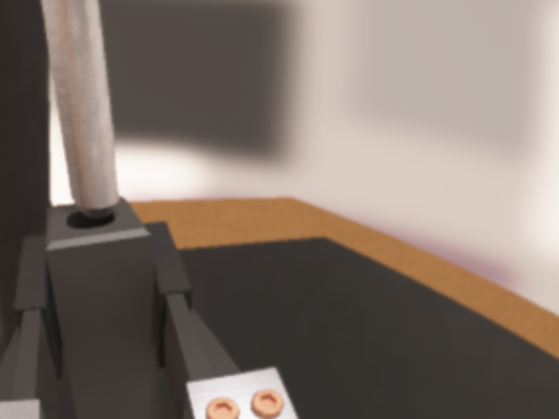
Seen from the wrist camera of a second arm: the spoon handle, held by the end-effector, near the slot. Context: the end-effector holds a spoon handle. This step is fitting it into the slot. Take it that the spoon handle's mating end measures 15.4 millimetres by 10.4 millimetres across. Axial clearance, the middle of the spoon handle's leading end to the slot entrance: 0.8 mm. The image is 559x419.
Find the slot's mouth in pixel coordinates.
(90,218)
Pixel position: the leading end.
(96,211)
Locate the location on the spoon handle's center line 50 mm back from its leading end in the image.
(71,15)
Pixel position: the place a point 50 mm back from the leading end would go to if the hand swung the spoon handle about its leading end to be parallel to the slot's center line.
(70,18)
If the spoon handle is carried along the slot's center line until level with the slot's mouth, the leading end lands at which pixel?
(96,214)
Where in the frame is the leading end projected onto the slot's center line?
(89,215)
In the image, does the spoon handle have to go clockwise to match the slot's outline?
Yes.
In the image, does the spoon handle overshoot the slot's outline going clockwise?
No.
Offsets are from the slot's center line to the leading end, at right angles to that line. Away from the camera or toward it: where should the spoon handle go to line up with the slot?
Toward it
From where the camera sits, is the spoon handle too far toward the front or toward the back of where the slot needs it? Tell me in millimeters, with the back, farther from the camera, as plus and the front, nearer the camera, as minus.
+3.0 mm
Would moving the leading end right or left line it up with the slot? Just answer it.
Left
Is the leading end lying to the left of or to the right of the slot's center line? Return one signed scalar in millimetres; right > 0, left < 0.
1.8
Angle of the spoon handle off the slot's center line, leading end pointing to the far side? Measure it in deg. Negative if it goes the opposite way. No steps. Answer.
8
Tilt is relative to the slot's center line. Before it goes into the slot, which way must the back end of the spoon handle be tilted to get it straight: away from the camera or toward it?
The back end must be tilted 8° away from the camera.
